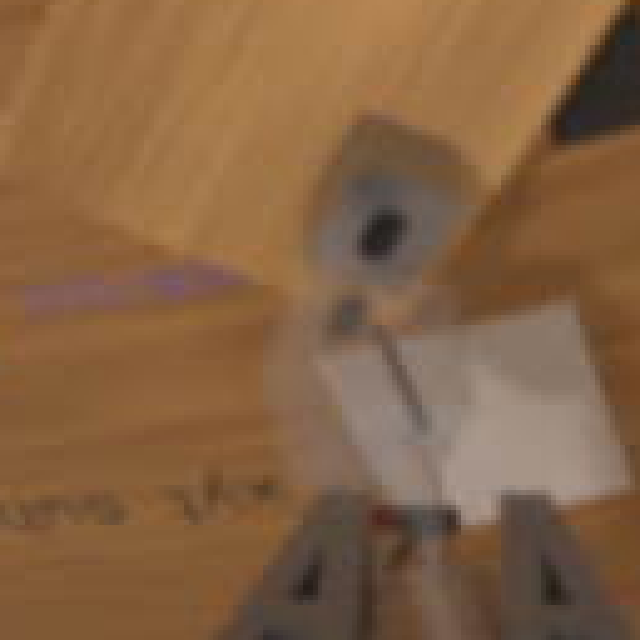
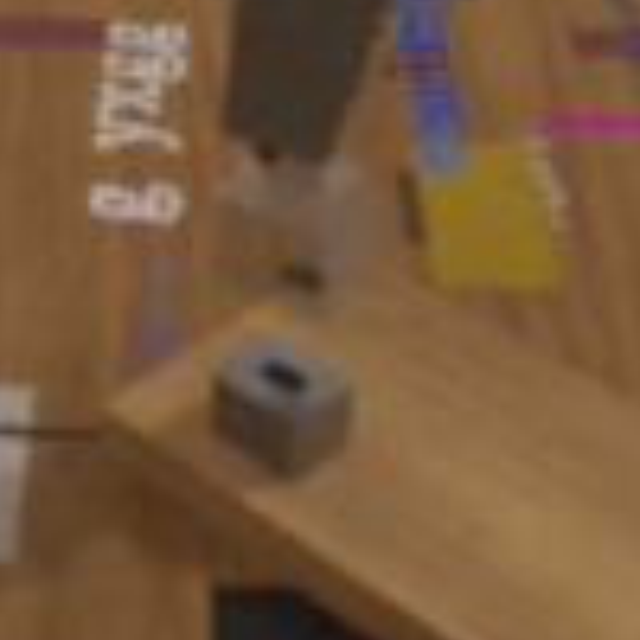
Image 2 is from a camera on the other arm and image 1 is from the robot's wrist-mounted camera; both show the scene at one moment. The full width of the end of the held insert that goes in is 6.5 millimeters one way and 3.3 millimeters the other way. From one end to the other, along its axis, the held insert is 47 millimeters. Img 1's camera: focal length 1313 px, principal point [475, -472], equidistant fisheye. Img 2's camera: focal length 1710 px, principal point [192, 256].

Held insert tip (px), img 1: [336, 268]
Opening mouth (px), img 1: [381, 235]
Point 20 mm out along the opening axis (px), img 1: [386, 374]
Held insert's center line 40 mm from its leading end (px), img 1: [435, 624]
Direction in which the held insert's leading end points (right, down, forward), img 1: [-0.26, -0.28, 0.92]
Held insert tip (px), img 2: [308, 313]
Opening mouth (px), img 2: [282, 375]
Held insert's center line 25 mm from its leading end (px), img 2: [288, 164]
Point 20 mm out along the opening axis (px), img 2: [290, 247]
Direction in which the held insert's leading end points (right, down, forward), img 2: [0.14, 0.71, 0.69]
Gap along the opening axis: 7.2 mm
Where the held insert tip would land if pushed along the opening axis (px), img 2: [305, 357]
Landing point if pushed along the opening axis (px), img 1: [337, 221]

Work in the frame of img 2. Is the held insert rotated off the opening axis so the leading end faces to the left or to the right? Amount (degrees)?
Right, 8.2°

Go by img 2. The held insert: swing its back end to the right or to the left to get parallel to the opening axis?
Right

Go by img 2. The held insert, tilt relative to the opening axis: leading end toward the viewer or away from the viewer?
Away

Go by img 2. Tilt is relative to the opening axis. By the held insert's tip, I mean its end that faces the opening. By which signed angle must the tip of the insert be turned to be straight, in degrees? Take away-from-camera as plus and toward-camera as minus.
-9.1°

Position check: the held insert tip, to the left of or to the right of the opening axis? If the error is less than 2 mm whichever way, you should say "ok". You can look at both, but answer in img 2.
Right

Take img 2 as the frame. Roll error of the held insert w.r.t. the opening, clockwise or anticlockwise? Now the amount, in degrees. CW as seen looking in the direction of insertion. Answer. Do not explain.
Anticlockwise, 8.3°

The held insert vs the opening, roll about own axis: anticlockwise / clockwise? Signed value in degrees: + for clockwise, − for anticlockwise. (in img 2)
-8.3

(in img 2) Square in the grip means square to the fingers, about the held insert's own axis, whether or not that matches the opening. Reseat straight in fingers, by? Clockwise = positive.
-21.2°

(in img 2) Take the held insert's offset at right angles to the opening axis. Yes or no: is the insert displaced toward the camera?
No

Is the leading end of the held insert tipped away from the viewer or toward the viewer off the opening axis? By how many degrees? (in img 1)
Toward, 6.3°

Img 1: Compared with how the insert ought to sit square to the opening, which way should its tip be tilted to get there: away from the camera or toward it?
Away from the camera

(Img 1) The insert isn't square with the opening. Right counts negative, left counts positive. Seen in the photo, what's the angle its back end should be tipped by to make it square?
10.5°
